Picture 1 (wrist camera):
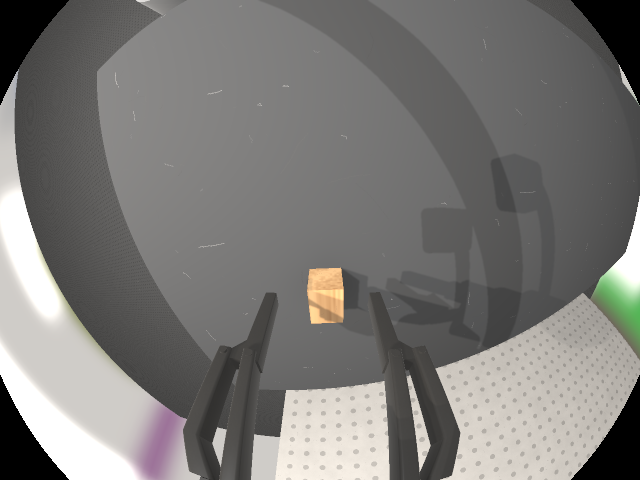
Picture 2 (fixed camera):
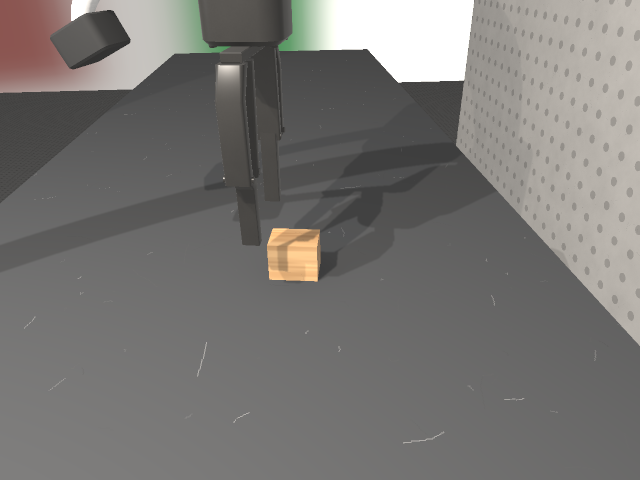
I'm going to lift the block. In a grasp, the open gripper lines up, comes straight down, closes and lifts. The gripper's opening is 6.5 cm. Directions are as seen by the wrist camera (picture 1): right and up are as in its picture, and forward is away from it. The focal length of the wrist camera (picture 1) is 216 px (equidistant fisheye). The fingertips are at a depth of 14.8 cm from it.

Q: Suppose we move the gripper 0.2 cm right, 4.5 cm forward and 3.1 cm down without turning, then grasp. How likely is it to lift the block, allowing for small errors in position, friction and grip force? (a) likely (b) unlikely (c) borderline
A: c
